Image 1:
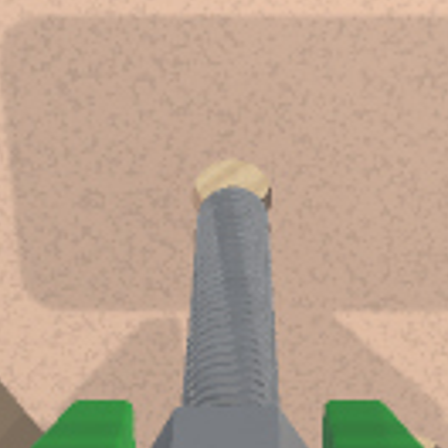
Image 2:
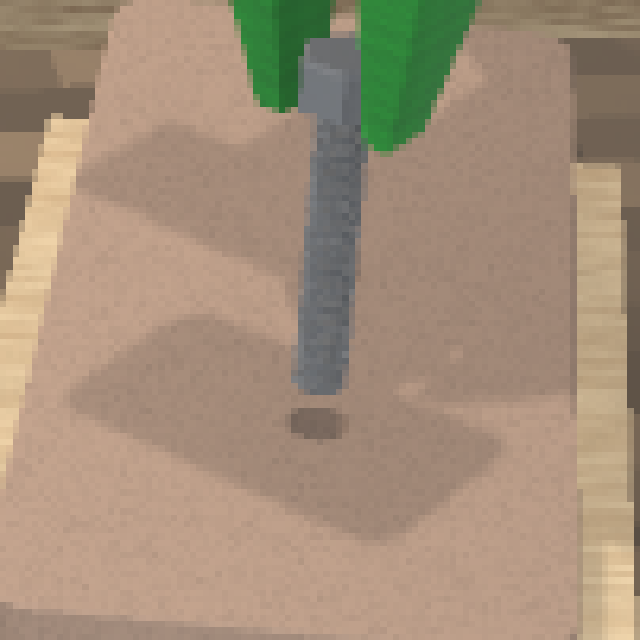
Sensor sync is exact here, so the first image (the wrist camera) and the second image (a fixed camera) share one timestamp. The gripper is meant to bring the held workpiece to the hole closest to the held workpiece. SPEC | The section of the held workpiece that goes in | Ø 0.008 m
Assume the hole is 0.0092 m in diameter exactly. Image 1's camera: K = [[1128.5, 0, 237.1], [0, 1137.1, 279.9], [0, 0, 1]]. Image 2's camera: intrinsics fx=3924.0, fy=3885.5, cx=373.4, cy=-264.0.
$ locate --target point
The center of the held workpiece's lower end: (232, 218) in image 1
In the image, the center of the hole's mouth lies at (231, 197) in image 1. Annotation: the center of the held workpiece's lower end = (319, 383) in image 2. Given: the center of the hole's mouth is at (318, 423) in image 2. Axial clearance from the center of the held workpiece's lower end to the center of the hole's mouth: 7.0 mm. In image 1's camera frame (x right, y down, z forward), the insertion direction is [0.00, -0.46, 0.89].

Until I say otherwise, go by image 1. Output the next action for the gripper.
It's lined up and straight, so guide it straight in.
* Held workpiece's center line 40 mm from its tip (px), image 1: (230, 430)
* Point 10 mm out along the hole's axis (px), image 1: (231, 234)
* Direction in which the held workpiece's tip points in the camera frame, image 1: [0.00, -0.45, 0.89]
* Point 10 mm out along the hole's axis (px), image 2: (323, 364)
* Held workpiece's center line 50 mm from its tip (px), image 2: (345, 79)
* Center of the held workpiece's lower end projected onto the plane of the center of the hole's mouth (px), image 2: (315, 424)
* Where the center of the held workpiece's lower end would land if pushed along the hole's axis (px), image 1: (233, 193)

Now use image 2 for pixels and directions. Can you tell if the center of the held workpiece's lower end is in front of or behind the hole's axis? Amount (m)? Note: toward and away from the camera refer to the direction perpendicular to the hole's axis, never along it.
In front, 0.0003 m
